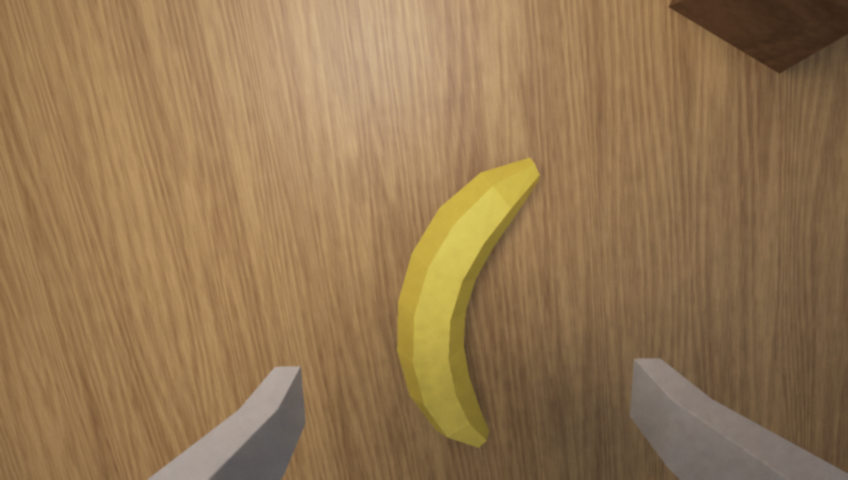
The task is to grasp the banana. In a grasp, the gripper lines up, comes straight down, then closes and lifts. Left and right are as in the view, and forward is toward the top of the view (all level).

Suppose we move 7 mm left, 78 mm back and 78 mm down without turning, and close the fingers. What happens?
It slips out as the fingers close.

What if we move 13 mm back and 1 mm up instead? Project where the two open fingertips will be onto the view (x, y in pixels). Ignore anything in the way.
[305, 437] and [628, 430]

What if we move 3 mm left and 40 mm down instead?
[321, 336] and [575, 330]

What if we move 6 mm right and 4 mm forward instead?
[324, 381] and [655, 374]

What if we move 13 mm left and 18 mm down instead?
[277, 364] and [567, 358]

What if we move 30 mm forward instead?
[297, 292] and [641, 284]

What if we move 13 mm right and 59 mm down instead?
[372, 318] and [603, 312]

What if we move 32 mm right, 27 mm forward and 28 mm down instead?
[418, 274] and [700, 267]
